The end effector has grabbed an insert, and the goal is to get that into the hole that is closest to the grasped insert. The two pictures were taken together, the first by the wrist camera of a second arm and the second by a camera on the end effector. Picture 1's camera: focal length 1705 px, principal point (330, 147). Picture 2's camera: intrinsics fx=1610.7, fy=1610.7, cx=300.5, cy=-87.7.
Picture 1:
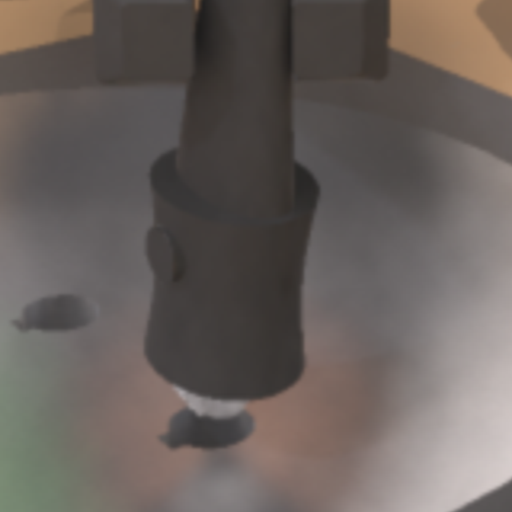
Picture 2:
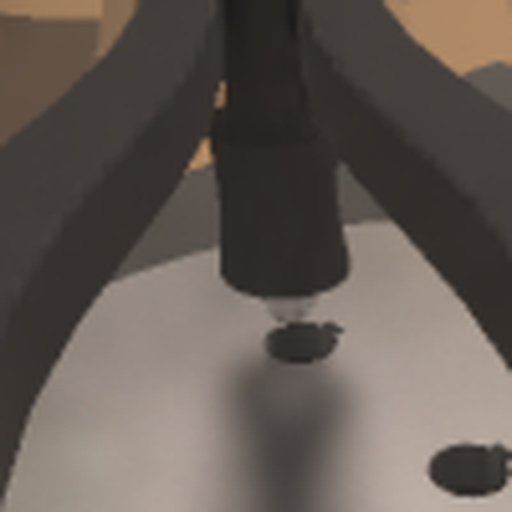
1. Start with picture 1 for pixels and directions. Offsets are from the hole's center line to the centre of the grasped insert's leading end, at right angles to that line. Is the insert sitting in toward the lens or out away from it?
in
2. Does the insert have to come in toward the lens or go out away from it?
out
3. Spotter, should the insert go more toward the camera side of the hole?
No
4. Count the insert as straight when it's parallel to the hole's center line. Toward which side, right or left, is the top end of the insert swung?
right
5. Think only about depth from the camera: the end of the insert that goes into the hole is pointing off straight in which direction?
Away from the camera
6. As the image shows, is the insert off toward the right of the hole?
Yes
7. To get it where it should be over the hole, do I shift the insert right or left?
left
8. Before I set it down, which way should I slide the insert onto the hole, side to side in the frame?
Left
